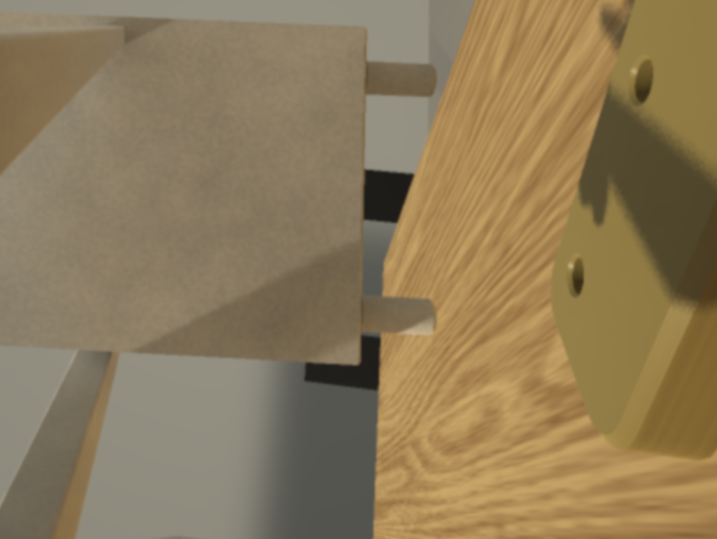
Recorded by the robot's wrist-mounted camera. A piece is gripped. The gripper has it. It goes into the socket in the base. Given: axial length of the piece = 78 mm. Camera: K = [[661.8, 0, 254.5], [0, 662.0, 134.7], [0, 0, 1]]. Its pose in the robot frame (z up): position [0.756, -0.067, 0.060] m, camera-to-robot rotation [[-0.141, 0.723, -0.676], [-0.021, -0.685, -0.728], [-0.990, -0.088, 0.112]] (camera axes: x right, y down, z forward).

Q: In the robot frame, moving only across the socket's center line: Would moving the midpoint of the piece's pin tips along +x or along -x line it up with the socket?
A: -x

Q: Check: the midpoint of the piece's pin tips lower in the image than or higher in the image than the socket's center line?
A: Lower

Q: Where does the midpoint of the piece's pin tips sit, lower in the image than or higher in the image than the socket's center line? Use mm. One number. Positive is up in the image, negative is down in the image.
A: -4

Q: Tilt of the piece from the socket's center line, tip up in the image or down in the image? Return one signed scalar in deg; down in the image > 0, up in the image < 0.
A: -3

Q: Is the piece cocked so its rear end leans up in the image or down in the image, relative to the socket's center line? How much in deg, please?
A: 3° down

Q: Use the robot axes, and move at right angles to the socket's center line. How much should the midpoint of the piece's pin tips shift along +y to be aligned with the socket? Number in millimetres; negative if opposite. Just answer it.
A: -1

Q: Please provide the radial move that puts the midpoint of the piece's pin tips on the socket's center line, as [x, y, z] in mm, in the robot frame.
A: [-6.7, -1.5, 0.0]

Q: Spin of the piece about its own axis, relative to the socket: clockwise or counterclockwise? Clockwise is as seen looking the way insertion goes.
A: Counterclockwise

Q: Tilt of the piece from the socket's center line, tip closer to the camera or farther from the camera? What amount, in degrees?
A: 5° farther

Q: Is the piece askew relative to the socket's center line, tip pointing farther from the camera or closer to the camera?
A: Farther

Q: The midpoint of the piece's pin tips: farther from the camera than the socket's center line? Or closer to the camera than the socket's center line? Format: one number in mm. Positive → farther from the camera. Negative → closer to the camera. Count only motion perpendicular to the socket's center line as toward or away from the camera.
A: -5

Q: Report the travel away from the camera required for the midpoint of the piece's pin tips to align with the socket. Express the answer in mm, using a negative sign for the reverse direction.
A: 5

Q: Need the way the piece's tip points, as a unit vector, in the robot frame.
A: [-0.09, -0.03, -1.00]

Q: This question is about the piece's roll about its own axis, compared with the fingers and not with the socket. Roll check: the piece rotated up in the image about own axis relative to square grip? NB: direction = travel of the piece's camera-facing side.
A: Yes

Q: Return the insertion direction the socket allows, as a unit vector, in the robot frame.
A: [0.00, 0.00, -1.00]

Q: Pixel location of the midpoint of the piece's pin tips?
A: (433, 195)

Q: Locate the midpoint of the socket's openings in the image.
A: (605, 186)

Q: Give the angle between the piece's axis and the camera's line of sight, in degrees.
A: 76

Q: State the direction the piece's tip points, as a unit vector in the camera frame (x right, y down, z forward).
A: [1.00, 0.05, -0.02]

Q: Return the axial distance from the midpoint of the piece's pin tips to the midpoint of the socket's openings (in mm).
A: 29

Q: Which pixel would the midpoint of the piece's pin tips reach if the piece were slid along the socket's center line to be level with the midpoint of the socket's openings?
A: (617, 212)

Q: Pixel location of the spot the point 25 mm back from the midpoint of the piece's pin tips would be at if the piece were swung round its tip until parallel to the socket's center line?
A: (281, 180)
